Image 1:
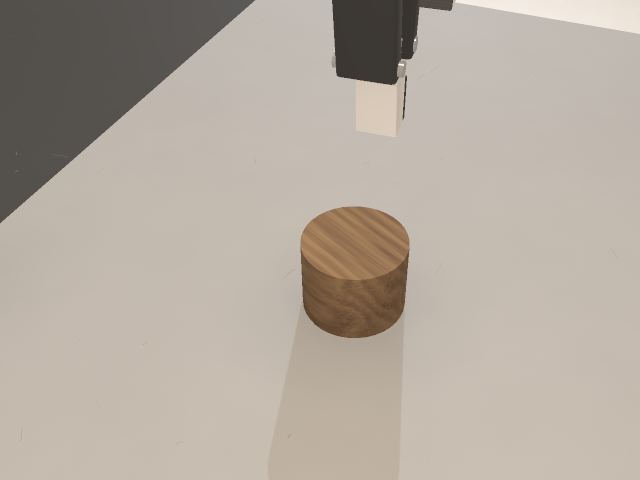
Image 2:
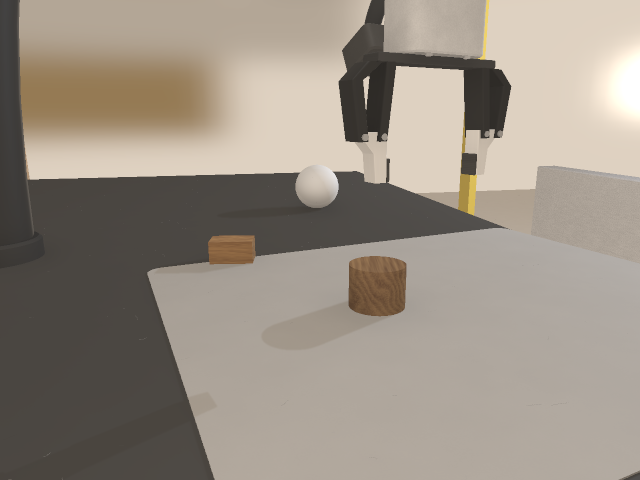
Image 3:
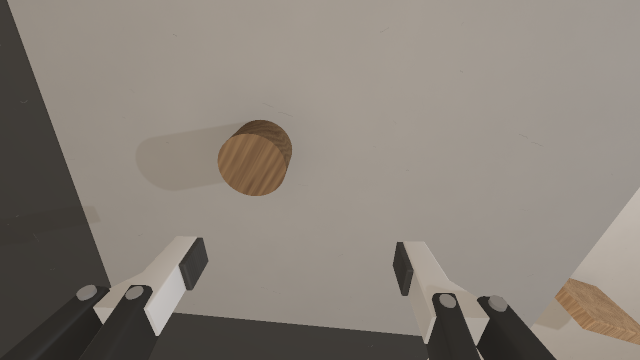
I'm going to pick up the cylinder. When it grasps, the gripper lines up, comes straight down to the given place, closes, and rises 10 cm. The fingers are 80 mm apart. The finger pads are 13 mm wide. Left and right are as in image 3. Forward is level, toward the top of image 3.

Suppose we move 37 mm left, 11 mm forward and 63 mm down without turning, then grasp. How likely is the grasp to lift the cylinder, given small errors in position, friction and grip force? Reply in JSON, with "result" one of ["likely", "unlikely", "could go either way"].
{"result": "could go either way"}
